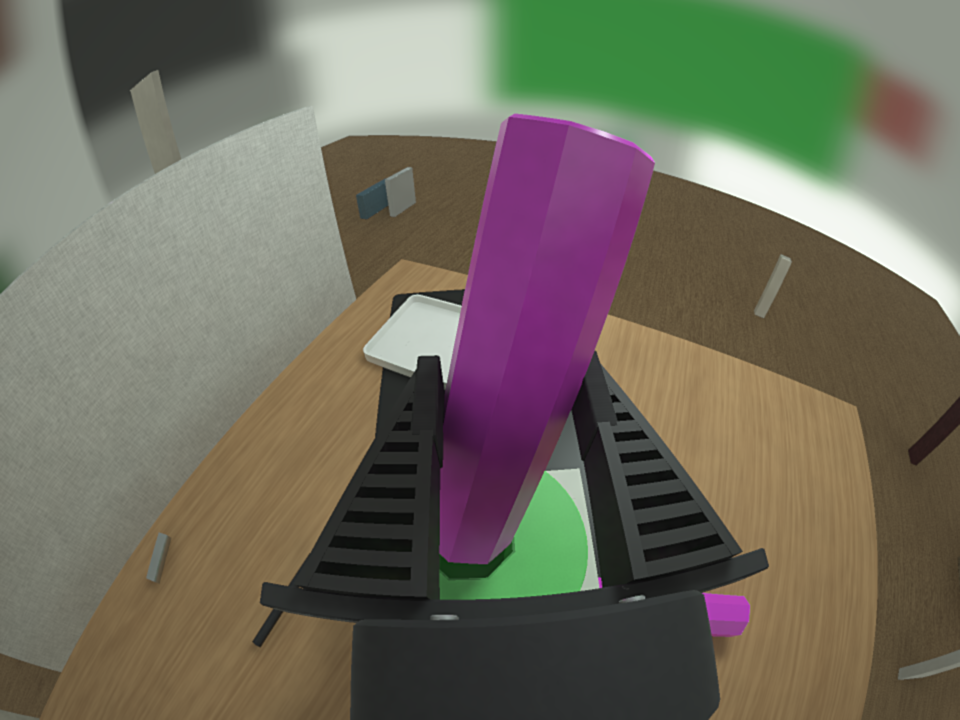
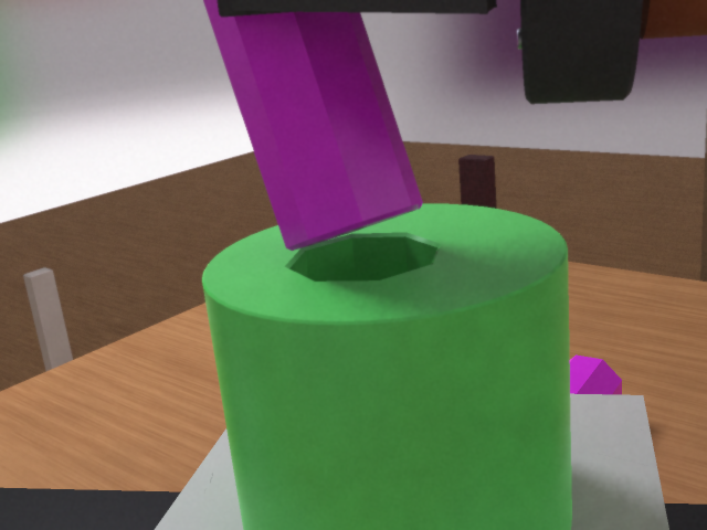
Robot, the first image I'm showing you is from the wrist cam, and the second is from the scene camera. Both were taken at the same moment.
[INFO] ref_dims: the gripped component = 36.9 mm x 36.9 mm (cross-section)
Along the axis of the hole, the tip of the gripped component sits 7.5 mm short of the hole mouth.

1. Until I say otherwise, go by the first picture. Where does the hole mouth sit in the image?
[467, 535]
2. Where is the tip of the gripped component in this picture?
[466, 527]
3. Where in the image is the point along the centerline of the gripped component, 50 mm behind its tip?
[492, 444]
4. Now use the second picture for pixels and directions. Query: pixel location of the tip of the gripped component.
[356, 229]
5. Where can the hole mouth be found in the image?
[363, 255]
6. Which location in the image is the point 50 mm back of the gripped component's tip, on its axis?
[298, 56]
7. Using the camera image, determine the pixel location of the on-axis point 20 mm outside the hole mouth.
[356, 184]
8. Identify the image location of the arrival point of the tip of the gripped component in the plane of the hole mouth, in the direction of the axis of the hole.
[359, 255]
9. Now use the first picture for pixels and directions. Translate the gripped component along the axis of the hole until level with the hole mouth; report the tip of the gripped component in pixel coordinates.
[466, 533]
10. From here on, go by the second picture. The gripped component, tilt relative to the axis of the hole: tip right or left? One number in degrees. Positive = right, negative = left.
13
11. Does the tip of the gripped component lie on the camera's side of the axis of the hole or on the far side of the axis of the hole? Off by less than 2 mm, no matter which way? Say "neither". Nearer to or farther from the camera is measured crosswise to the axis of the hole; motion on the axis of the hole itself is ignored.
neither
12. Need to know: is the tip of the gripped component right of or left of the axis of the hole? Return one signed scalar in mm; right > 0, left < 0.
-1
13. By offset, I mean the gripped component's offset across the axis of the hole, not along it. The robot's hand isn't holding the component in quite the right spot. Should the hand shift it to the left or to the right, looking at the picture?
It should shift it to the right.
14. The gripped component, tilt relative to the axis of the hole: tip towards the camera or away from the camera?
towards
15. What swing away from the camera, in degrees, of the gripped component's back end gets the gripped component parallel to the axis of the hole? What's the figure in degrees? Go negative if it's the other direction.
-17
